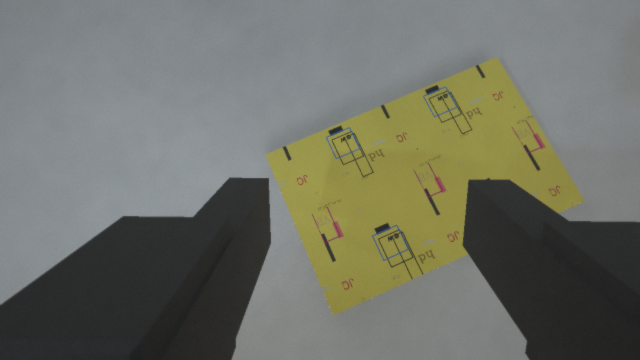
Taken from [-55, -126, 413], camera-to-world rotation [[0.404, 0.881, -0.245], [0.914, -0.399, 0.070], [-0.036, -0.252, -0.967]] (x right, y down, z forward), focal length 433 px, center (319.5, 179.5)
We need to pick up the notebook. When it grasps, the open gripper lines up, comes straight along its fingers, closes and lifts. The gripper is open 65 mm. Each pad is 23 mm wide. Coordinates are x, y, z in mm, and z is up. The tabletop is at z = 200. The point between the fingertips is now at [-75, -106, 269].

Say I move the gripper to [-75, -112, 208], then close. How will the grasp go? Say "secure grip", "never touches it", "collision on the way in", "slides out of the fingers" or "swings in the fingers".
collision on the way in
